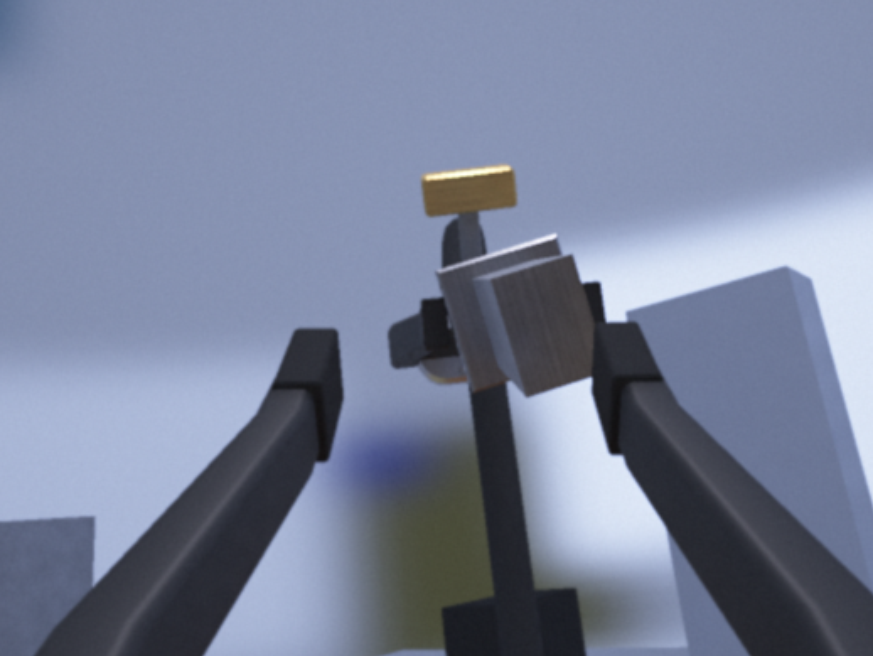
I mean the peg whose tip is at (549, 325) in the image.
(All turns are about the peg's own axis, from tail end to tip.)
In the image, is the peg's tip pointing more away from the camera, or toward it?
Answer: Toward

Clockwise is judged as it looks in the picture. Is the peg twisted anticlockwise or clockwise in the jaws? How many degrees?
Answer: Anticlockwise, 11°
